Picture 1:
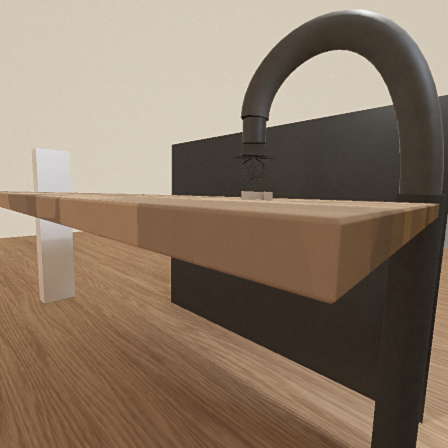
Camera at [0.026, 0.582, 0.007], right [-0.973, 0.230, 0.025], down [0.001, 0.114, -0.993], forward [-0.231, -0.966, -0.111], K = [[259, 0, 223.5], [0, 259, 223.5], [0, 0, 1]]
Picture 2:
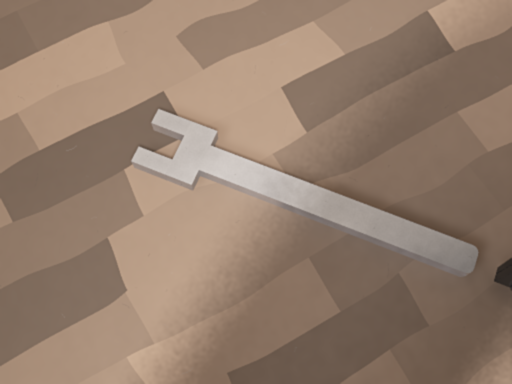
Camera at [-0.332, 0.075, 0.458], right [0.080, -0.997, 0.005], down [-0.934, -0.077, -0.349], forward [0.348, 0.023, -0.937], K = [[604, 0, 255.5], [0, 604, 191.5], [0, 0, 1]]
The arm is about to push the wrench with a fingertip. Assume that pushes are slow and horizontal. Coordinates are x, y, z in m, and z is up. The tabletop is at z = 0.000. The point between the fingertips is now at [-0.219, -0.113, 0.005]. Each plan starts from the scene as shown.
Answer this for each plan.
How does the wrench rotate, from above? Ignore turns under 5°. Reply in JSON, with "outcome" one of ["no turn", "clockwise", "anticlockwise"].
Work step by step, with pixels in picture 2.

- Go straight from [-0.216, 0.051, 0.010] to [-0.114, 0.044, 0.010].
Center of mass: [288, 192]
Path: [296, 257] to [311, 137]
Looking along the push, its line passes 0.013 m right of the center of mass.
Pushing on the right turns it counterclockwise.
Answer: {"outcome": "anticlockwise"}

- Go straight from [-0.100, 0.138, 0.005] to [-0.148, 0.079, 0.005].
Center of mass: [288, 192]
Path: [200, 116] to [266, 173]
The line of the push goes through the center of mass.
That leaves almost no lever to turn it.
Answer: {"outcome": "no turn"}

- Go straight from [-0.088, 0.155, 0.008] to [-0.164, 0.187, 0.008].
Center of mass: [288, 192]
Path: [181, 100] to [130, 180]
Looking along the push, its line passes 0.116 m right of the center of mass.
Pushing on the right turns it counterclockwise.
Answer: {"outcome": "anticlockwise"}

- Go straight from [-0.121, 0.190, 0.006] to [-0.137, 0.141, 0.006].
Center of mass: [288, 192]
Path: [134, 134] to [191, 155]
The line of the push goes through the center of mass.
That leaves almost no lever to turn it.
Answer: {"outcome": "no turn"}

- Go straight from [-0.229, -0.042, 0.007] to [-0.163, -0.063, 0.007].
Center of mass: [288, 192]
Path: [418, 285] to [444, 204]
Looking along the push, its line passes 0.118 m right of the center of mass.
Pushing on the right turns it counterclockwise.
Answer: {"outcome": "anticlockwise"}

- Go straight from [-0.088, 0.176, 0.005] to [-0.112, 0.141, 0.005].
Center of mass: [288, 192]
Path: [156, 100] to [195, 129]
Looking along the push, its line passes 0.004 m right of the center of mass.
That leaves almost no lever to turn it.
Answer: {"outcome": "no turn"}
